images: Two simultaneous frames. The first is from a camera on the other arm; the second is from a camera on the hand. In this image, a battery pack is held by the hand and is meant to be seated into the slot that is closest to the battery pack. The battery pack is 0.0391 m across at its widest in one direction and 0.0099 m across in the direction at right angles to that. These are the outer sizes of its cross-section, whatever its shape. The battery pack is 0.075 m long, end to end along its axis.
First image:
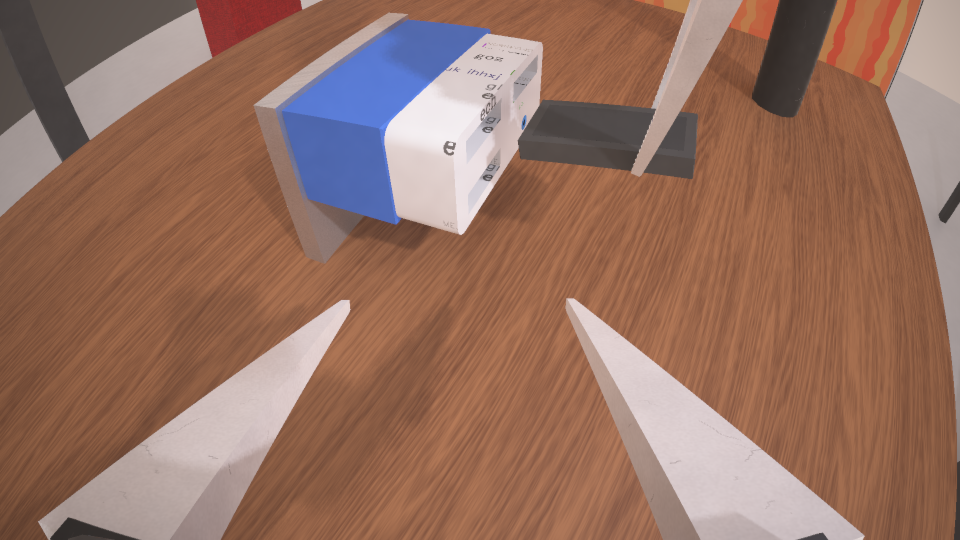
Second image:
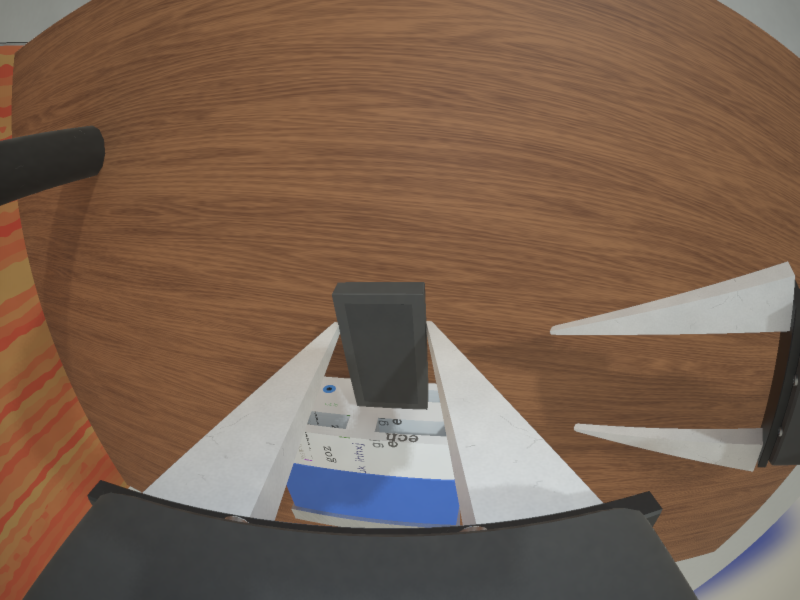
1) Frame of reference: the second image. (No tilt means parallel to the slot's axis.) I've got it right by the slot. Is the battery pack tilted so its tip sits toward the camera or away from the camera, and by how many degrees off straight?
Tip away from the camera, 9°
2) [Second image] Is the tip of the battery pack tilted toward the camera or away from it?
away
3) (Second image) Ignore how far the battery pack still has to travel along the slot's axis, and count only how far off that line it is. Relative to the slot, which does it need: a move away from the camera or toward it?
toward
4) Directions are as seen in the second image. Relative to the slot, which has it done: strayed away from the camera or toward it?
away
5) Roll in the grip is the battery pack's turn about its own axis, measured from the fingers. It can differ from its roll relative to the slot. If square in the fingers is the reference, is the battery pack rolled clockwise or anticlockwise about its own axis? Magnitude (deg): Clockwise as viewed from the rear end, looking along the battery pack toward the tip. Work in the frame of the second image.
Clockwise, 7°
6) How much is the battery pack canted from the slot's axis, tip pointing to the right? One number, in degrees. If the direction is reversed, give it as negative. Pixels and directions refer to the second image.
3
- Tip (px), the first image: [531, 127]
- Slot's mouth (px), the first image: [484, 129]
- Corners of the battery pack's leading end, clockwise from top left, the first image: [542, 99], [544, 117], [519, 159], [517, 140]
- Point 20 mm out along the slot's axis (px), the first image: [526, 138]
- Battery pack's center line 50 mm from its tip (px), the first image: [639, 137]
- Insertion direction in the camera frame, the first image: [-0.92, -0.29, 0.27]
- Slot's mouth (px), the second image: [411, 427]
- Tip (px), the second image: [393, 401]
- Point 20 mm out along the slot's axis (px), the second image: [410, 402]
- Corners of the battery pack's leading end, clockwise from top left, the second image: [360, 393], [428, 396], [427, 410], [357, 406]
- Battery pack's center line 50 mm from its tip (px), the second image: [383, 333]
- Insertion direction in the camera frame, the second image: [0.03, 0.91, 0.42]
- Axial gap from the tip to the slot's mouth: 19.4 mm
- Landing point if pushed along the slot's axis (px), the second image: [394, 426]
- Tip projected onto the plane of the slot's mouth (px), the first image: [492, 119]
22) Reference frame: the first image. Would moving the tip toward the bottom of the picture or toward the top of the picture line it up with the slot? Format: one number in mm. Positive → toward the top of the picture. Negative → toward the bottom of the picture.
-5.6
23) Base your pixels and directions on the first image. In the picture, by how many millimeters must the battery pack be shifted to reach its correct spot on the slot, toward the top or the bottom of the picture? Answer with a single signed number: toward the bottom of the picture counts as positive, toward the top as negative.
+5.6 mm
